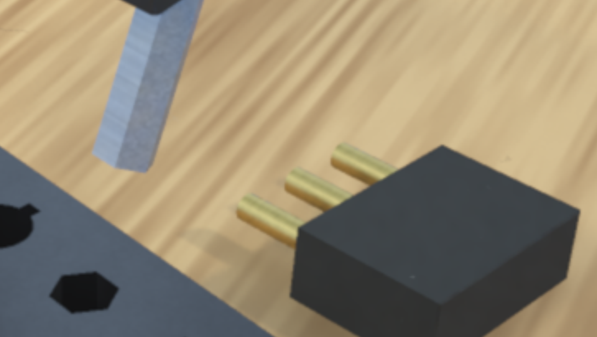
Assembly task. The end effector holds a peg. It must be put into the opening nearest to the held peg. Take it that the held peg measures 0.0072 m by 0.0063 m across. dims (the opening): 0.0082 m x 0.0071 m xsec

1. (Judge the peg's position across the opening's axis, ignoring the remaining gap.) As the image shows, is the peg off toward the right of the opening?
Yes
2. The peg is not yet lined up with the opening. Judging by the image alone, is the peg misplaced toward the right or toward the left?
Toward the right
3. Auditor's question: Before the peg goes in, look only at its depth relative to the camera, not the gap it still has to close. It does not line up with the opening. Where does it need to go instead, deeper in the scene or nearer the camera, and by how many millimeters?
Nearer the camera, 2.4 mm
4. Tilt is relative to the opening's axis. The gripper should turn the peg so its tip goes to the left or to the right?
So the tip goes to the right.
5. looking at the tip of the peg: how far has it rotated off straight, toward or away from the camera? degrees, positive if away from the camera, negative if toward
-13°
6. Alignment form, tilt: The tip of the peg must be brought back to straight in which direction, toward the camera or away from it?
The tip must be brought back 13° away from the camera.
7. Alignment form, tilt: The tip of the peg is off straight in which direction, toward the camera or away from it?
The tip is off straight by 13° toward the camera.
